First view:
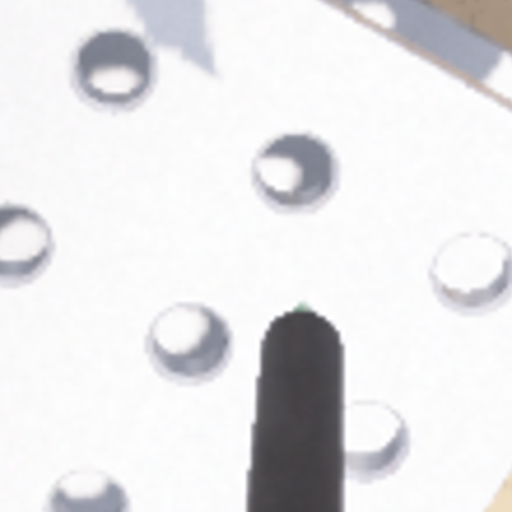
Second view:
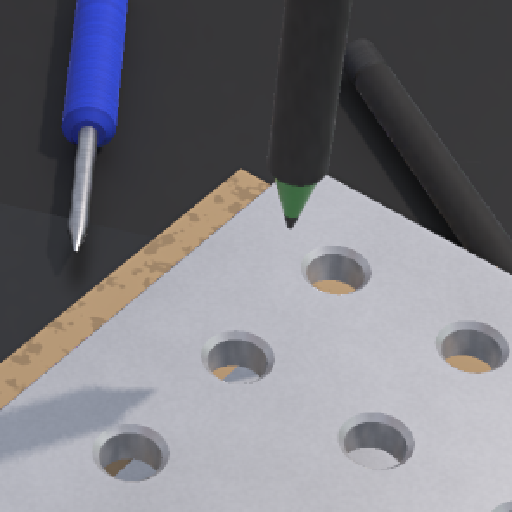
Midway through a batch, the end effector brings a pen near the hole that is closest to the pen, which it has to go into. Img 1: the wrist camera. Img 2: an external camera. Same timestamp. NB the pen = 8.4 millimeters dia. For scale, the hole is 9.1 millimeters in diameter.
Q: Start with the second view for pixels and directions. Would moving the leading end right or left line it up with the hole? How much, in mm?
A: 5.5 mm left
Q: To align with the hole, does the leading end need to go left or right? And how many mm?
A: 5.5 mm left
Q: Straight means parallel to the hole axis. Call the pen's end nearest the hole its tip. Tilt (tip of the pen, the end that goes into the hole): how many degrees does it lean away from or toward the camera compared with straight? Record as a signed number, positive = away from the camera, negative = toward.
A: 3°
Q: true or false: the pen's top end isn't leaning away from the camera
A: true
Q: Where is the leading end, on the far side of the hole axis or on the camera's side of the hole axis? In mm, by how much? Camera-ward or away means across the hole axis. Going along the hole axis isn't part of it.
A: 0.4 mm to the camera's side
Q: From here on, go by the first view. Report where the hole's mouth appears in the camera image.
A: (295, 173)
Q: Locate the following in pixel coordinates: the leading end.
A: (303, 302)
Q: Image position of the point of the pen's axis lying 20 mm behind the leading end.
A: (300, 381)
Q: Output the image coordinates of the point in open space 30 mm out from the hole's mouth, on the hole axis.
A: (306, 261)
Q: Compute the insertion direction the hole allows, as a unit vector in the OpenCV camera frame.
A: [-0.01, -0.19, 0.98]
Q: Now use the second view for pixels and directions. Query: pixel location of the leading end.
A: (290, 226)
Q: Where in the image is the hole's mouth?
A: (237, 357)
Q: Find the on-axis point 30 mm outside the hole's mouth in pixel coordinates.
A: (252, 208)
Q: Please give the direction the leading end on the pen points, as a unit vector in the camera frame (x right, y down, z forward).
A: [-0.01, 0.68, 0.74]
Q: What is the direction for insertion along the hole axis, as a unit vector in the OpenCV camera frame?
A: [-0.01, 0.72, 0.69]
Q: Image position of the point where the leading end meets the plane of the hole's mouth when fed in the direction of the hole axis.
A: (274, 363)
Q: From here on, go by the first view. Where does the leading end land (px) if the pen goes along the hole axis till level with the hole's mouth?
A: (294, 217)
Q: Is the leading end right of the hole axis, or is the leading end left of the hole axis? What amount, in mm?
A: 0.9 mm left
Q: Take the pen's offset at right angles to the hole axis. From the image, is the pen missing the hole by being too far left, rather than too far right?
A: Yes
